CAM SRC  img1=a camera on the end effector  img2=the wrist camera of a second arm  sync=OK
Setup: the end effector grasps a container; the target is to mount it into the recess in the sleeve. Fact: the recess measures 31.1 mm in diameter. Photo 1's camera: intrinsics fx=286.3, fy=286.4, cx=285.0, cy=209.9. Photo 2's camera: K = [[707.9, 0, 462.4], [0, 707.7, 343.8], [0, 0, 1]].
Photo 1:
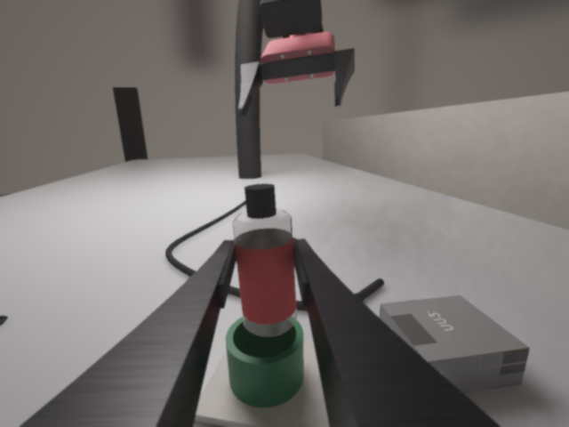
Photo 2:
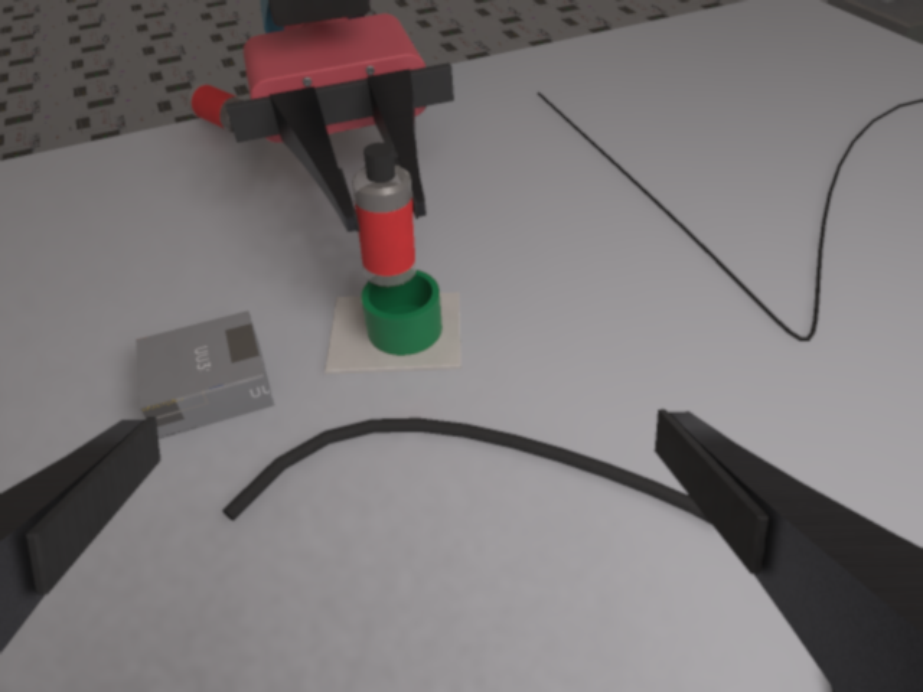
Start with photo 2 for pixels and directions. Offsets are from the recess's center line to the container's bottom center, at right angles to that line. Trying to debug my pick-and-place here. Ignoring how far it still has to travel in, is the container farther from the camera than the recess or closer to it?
Farther
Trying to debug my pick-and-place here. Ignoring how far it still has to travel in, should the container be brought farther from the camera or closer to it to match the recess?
Closer
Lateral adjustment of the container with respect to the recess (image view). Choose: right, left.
Right
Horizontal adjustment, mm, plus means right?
4 mm
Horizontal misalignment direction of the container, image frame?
left
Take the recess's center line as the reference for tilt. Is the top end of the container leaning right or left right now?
Right
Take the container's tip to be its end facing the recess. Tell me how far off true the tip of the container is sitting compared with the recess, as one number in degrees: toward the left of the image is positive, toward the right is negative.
2°
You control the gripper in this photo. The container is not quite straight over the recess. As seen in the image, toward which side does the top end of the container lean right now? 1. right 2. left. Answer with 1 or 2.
1
